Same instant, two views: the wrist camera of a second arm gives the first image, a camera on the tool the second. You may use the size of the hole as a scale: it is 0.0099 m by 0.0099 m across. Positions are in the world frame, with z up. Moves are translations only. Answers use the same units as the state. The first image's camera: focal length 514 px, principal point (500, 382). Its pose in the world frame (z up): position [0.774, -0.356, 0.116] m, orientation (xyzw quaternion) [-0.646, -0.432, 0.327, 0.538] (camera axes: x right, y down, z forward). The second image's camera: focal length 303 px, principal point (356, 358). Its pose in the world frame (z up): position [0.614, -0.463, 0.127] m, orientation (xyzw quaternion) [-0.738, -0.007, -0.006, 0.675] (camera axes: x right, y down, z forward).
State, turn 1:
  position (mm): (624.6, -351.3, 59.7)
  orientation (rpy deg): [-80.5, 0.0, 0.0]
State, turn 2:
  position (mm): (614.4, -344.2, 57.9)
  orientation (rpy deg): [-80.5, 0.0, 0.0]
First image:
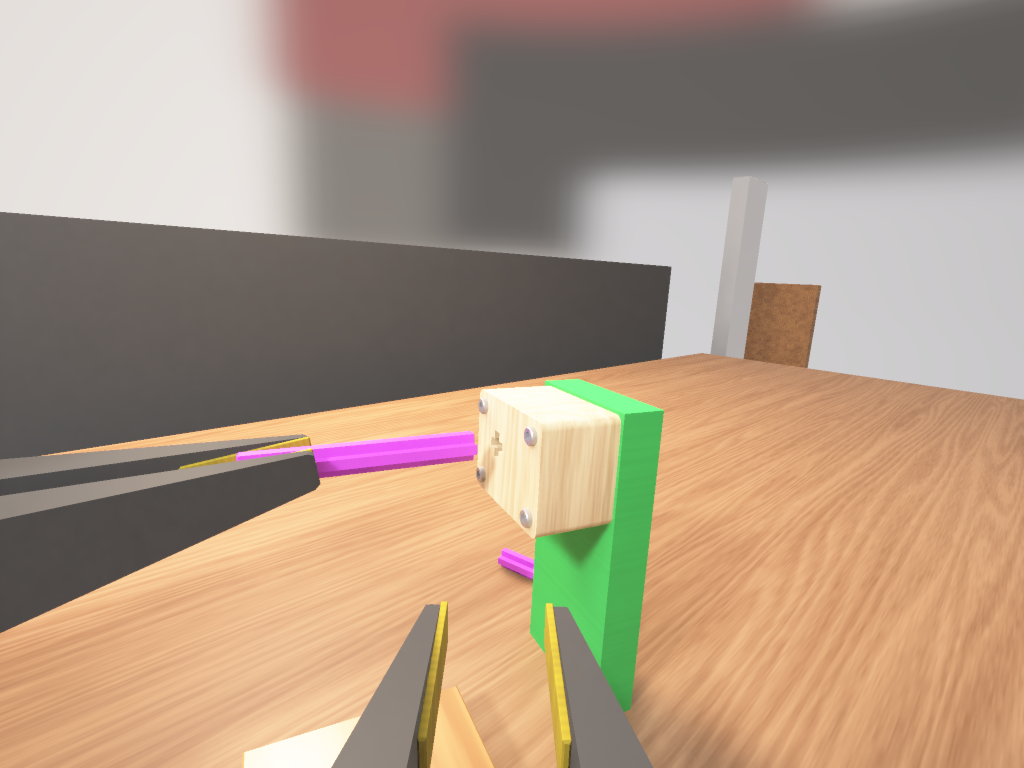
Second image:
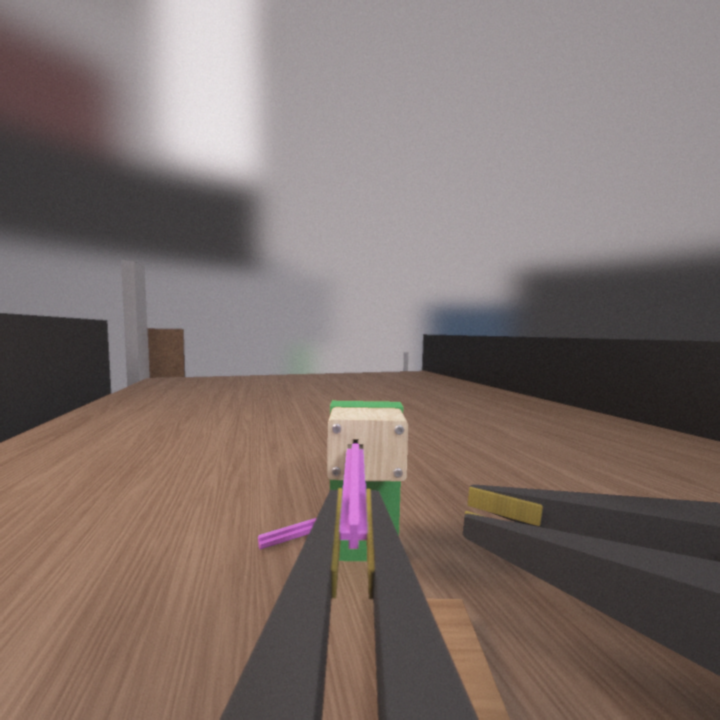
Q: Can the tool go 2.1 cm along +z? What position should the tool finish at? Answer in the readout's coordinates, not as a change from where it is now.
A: (614.4, -344.2, 78.9)
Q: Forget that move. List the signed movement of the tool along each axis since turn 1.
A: (-10.2, 7.1, -1.8)
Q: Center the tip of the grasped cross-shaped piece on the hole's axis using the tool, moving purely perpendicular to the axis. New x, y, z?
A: (614.6, -344.2, 57.3)
